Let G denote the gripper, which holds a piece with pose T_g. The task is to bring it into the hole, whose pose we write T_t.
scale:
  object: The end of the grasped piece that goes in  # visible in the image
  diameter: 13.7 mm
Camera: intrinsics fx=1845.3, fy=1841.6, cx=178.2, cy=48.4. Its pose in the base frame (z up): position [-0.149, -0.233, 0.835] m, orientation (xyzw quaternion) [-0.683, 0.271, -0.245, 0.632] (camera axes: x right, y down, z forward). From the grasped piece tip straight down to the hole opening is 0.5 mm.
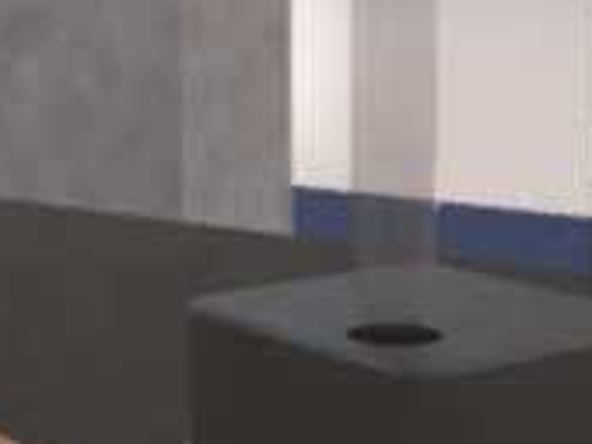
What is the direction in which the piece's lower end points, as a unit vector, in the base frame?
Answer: [0.00, 0.00, -1.00]

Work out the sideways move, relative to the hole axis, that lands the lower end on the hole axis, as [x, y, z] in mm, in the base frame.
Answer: [-1.5, -1.6, 0.0]

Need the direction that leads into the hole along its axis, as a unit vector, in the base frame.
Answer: [0.00, 0.00, -1.00]

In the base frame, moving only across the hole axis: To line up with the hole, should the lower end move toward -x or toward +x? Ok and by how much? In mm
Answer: 1.5 mm -x

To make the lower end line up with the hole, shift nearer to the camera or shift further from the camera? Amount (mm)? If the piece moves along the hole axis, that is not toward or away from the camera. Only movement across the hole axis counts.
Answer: Can't tell exactly from this view: probably between 4.0 mm nearer and 6.0 mm further. A closer look or another angle would help.
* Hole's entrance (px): (394,334)
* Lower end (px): (393,328)
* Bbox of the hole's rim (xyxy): [345, 323, 443, 346]
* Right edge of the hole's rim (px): (443,335)
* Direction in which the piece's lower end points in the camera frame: [0.01, 1.00, 0.08]
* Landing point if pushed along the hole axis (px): (393,331)
